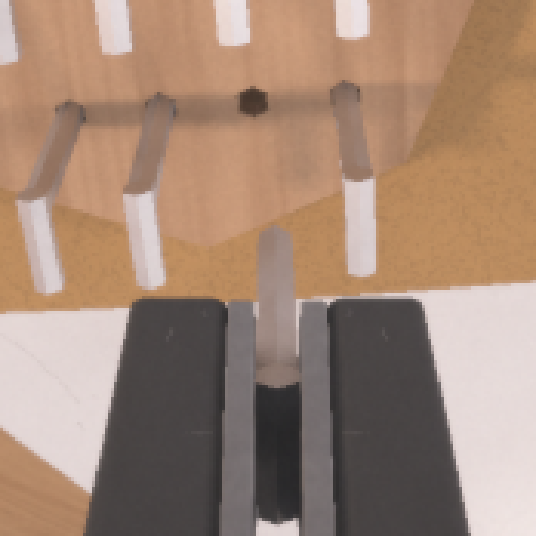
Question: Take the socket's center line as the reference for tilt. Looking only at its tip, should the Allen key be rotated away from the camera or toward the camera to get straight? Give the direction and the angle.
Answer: Toward the camera, 9°
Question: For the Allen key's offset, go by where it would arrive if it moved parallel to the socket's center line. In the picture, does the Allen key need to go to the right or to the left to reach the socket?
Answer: It needs to go to the left.
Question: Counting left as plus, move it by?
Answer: 3.1 mm
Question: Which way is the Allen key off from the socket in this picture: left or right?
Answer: right
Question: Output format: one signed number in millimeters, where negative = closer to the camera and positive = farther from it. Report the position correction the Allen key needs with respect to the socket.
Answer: 3.2
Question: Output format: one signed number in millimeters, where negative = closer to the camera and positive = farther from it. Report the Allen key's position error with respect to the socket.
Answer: -3.2
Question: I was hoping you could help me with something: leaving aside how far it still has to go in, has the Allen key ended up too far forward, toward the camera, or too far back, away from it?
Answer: forward
